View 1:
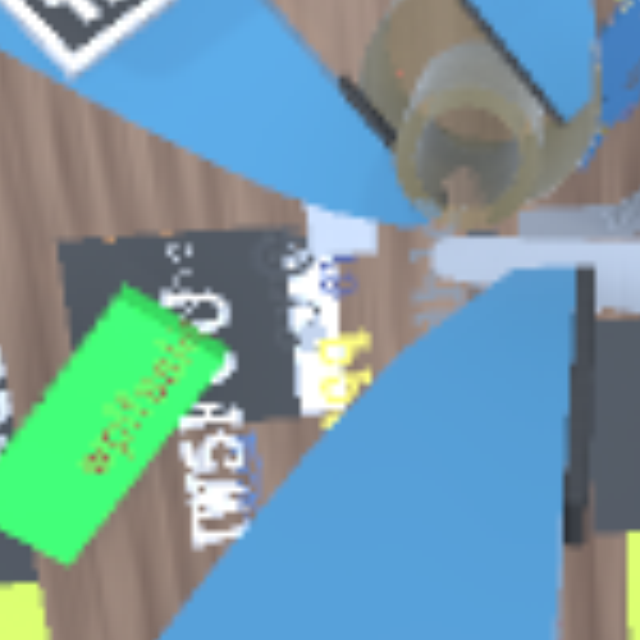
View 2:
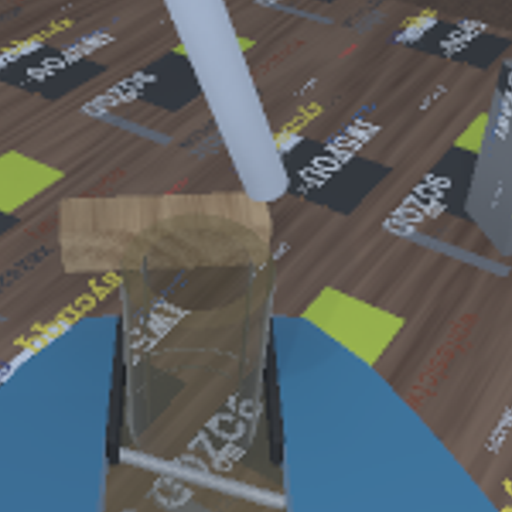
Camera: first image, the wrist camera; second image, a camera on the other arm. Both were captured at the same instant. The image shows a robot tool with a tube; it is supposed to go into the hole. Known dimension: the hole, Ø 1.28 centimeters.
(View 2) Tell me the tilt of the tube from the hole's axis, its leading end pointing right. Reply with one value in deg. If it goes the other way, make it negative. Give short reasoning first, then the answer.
Leading end at [266, 185]
20 mm back along its center line: [216, 56]
If it were straight, that would be at [283, 36]
The difference has a component of 65.6 px left
At about 10.09 px/mm, that's 65.6 / 10.09 = 6.5 mm
Its tail end leans asin(6.5 / 20) = 19° that way, so its leading end points right
Answer: 19
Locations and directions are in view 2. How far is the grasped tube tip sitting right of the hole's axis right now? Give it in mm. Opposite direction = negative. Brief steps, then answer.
Leading end at [266, 185], hole at [198, 267]
Gap along the axis ≈ 6.1 mm
Pushed straight in, it lands at [262, 222]
Its miss has a component of 60.8 px right
Scale that way ≈ 8.52 px/mm
Offset = 60.8 / 8.52 = 7.1 mm
Answer: 7.1
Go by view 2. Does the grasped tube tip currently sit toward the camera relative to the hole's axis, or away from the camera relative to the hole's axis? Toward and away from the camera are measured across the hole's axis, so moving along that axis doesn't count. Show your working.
View 2: leading end at [266, 185], hole at [198, 267]
View 1: leading end at [451, 258], hole at [467, 158]
Let g be the gap along the axis, d the offset away from view 2's camera, and s the offset to the right in view 2
s ≈ 7.1 mm
In view 2 it looks 9.9 mm out along the axis: 0.68 g + 0.74 d - 0.04 s = 9.9
In view 1 it looks 0.6 mm across the axis (right is positive): 0.7 d - 0.72 s = 0.6
Solving: g = 6.1 mm, d = 8.2 mm
Answer: away
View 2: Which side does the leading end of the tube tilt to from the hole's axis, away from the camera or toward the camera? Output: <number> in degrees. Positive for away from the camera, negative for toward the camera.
7
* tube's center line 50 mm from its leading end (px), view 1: [534, 266]
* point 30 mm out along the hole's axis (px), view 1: [452, 227]
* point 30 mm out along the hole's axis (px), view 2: [207, 44]
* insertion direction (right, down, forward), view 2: [-0.02, 0.68, 0.73]
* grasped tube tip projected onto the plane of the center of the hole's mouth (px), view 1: [454, 243]
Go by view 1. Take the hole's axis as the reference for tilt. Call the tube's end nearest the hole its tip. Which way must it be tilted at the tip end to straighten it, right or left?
right
